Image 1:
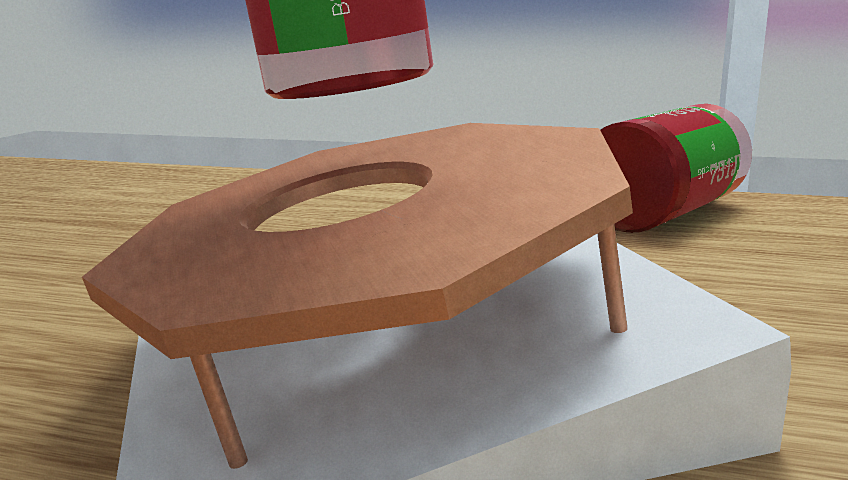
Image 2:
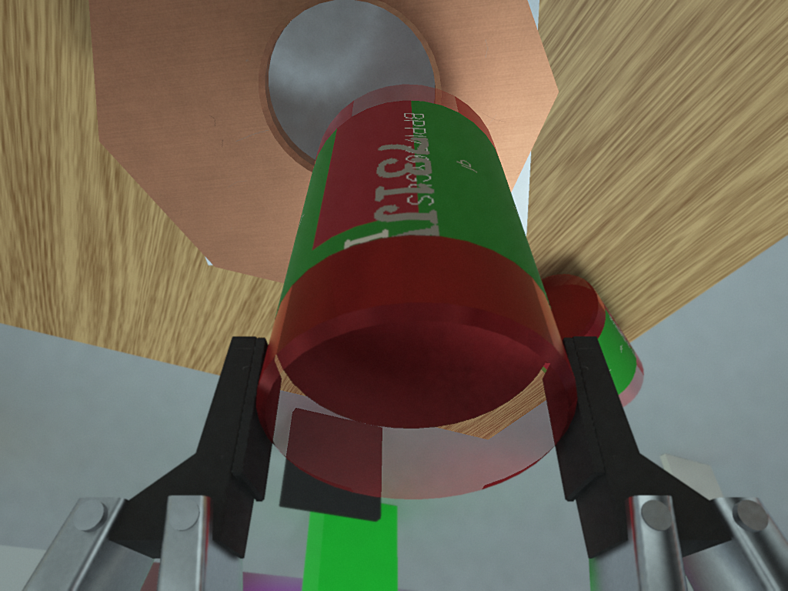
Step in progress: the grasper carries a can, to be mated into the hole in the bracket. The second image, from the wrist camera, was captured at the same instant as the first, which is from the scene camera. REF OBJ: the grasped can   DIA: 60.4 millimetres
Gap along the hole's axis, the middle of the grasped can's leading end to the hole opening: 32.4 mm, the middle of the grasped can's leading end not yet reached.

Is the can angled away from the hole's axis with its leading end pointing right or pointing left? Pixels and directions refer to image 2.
left
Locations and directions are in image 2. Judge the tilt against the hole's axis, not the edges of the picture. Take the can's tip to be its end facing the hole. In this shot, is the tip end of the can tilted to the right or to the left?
It's tilted to the left.
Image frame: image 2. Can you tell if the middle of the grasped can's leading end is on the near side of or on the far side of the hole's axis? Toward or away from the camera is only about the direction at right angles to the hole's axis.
far side
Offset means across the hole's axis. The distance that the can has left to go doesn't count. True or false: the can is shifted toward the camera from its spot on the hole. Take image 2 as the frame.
False
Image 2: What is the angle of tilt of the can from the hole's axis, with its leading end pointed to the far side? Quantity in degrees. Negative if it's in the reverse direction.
-3.5
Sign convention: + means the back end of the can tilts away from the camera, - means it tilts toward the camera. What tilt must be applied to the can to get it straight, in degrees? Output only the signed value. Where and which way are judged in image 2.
-3.5
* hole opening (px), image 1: [336, 193]
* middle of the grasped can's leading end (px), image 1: [350, 83]
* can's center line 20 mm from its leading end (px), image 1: [340, 25]
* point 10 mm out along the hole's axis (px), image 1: [328, 165]
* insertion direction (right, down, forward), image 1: [0.20, 0.92, 0.34]
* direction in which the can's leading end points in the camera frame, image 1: [0.15, 0.94, 0.32]
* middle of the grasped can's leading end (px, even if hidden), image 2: [406, 173]
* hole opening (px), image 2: [350, 98]
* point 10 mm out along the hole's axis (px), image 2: [347, 107]
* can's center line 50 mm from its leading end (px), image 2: [409, 265]
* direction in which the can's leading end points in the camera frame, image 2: [0.00, -0.66, 0.75]
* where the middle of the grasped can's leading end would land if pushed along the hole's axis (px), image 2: [406, 138]
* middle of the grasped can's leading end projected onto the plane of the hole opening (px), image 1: [371, 169]
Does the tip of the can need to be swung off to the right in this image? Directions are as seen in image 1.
Yes.
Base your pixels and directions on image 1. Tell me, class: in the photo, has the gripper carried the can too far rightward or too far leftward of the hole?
It has carried it too far rightward.
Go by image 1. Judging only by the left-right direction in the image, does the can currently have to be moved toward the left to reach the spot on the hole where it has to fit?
Yes
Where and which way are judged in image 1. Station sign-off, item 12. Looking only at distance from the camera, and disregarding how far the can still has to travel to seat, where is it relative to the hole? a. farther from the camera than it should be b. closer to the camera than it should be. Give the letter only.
a
